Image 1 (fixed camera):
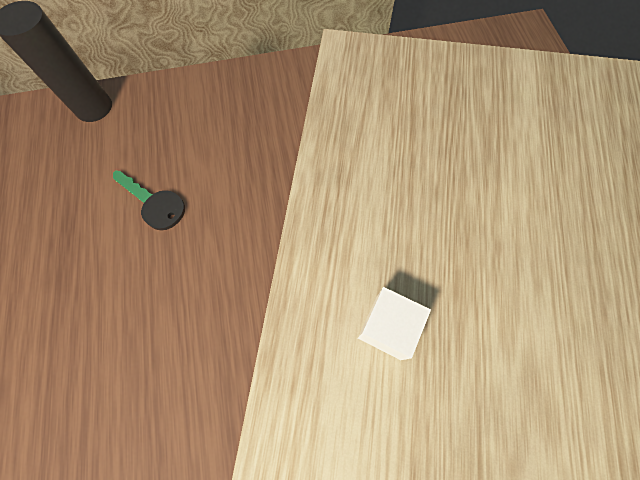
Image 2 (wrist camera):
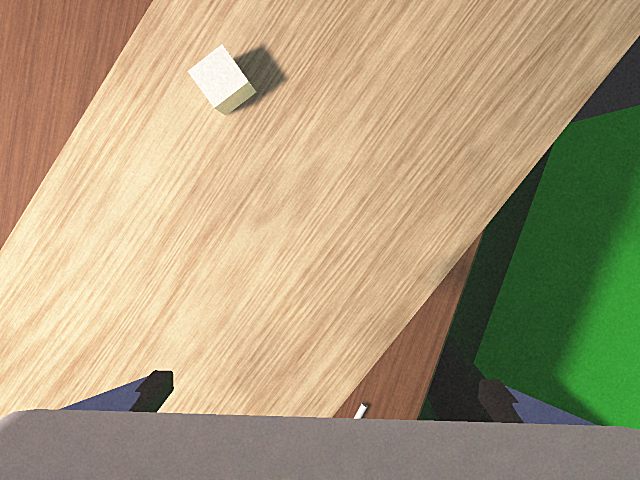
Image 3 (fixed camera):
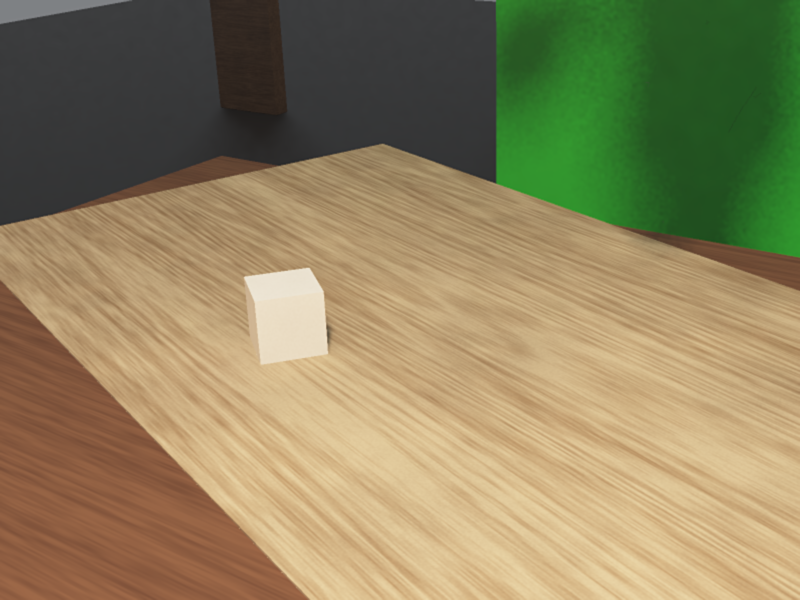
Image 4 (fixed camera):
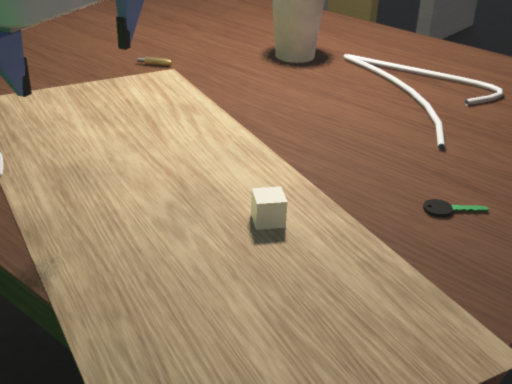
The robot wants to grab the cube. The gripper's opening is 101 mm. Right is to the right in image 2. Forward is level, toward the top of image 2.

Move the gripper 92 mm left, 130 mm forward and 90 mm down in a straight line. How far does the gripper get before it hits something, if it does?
All the way
